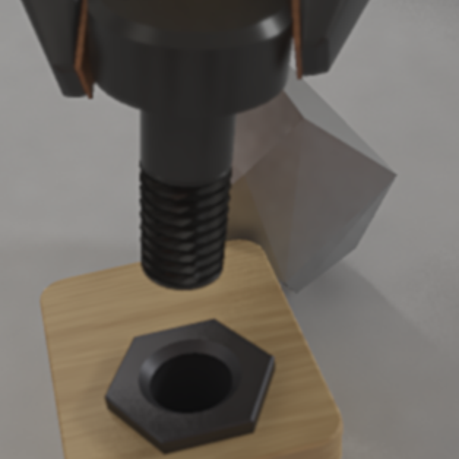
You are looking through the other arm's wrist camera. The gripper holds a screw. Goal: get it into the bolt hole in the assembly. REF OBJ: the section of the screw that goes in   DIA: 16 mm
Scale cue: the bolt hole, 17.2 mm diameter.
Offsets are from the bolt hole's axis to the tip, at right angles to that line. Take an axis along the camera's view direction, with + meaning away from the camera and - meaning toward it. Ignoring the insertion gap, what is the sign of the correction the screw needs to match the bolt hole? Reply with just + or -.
-

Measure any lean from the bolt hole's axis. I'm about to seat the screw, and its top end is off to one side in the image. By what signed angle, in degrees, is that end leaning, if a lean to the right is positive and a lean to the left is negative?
7.9°

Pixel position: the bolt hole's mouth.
[189, 375]

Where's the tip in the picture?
[182, 265]

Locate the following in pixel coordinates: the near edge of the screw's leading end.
[186, 291]

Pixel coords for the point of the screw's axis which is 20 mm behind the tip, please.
[185, 172]

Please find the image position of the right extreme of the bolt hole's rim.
[231, 369]

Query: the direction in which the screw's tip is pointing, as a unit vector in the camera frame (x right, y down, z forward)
[-0.03, 0.70, 0.72]

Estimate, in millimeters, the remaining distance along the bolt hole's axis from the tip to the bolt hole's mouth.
26 mm

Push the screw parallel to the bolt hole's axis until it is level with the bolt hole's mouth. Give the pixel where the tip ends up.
[196, 362]

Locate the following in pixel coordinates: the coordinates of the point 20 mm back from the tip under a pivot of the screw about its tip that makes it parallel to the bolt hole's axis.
[169, 172]
